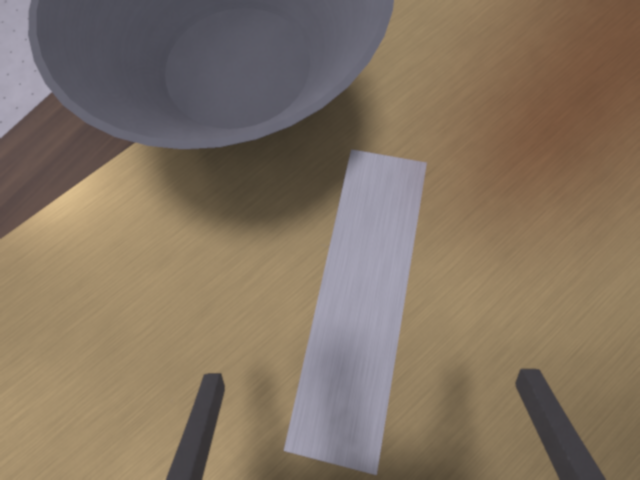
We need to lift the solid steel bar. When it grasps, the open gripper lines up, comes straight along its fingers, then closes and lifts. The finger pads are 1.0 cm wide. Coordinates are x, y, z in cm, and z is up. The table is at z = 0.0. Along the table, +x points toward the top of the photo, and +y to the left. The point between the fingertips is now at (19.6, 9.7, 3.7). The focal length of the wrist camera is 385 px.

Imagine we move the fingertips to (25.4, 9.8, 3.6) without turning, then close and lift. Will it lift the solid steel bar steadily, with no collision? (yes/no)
no
